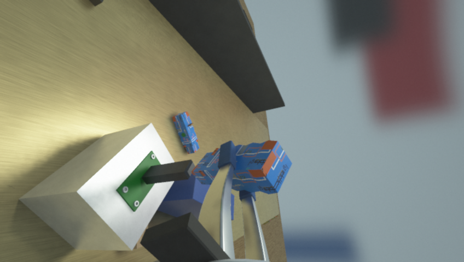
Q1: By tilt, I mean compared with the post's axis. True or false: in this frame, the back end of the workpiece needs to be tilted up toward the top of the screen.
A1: True

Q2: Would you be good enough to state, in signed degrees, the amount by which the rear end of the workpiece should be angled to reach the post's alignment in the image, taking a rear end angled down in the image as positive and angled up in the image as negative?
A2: -3.5°

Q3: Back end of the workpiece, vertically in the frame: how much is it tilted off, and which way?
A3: 3.5°, down

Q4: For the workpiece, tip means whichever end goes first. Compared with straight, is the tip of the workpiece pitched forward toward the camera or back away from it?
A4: The tip is pitched back away from the camera.

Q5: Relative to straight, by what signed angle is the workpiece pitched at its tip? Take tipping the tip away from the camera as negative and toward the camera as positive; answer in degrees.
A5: -27.5°
